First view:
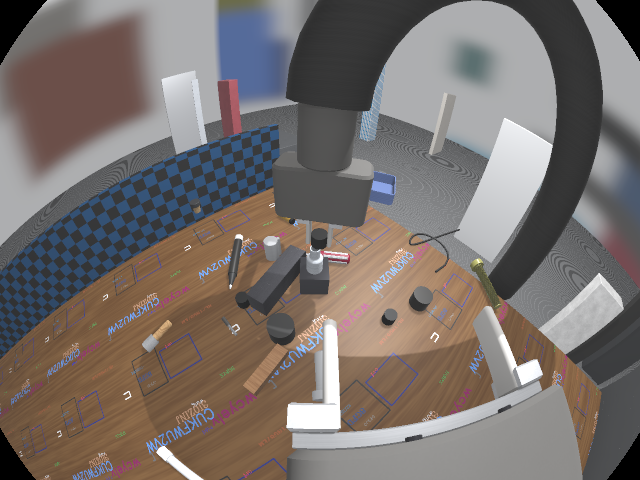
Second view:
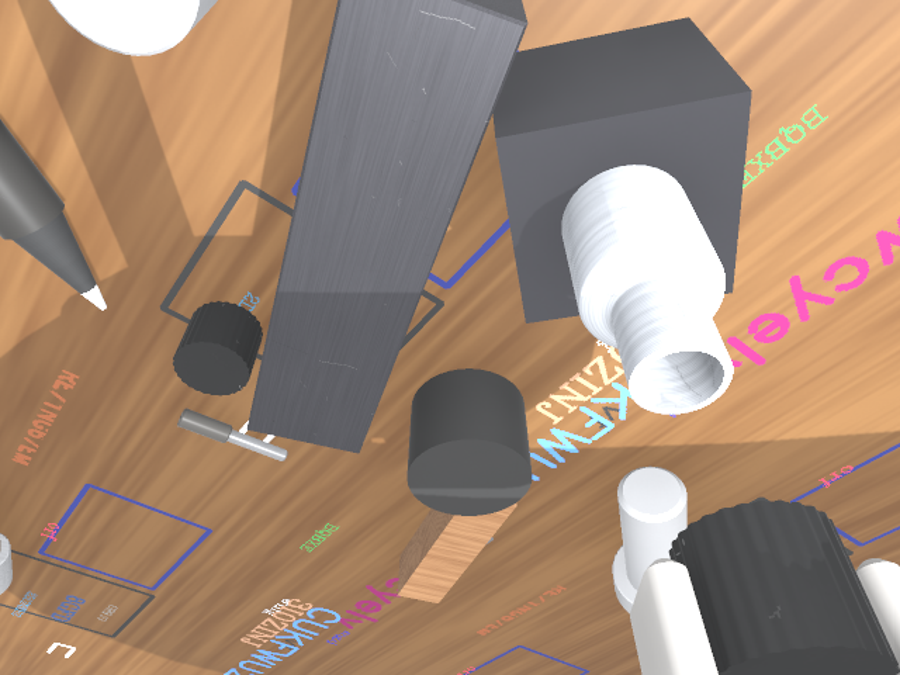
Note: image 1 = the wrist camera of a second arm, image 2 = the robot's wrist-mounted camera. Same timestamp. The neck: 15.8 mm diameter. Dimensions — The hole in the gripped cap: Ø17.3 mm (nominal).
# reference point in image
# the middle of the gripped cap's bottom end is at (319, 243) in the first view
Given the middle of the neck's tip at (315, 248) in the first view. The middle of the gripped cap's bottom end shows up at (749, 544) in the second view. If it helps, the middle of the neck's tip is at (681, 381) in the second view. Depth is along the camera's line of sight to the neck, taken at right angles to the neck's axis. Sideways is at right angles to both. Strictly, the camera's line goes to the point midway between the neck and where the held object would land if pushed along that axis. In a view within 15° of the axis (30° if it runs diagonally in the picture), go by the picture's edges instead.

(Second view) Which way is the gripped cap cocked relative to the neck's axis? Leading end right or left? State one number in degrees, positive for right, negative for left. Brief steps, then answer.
Leading end at (749, 544)
10 mm back along its center line: (774, 614)
If it were straight, that would be at (775, 613)
The difference has a component of 1.3 px left
At about 8.12 px/mm, that's 1.3 / 8.12 = 0.2 mm
Its rear end leans asin(0.2 / 10) = 1° that way, so its leading end points right
Final answer: 1
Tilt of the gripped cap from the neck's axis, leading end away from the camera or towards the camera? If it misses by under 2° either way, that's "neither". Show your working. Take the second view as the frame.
If it were straight, the gripped cap would be seen about 61° from end-on
It's seen about 62° from end-on
Its rear end leans 62 - 61 = 1° away from the camera, so its leading end points towards the camera
Final answer: neither
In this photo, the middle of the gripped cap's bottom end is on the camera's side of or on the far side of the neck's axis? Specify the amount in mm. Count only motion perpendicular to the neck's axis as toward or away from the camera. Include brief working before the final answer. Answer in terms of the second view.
The second view: leading end at (749, 544), neck at (681, 381)
The first view: leading end at (319, 243), neck at (315, 248)
Let g be the gap along the axis, d the offset away from the second view's camera, and s the offset to the right in the second view
s ≈ 1.2 mm
In the second view it looks 24.6 mm out along the axis: 0.74 g + 0.67 d - 0.01 s = 24.6
In the first view it looks 6.2 mm out along the axis: 0.69 g - 0.69 d + 0.21 s = 6.2
Solving: g = 21.6 mm, d = 12.9 mm
Final answer: far side, 12.9 mm
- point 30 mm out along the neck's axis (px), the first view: (315, 232)
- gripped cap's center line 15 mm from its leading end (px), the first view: (319, 235)
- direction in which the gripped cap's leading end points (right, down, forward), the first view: [-0.04, 0.68, 0.73]
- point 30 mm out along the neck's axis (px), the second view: (743, 557)
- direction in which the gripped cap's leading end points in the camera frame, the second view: [0.01, -0.68, 0.73]
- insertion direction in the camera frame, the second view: [0.00, -0.66, 0.75]
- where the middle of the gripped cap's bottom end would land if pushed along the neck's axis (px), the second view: (707, 429)
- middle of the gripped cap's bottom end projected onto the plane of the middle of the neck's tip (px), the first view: (318, 254)
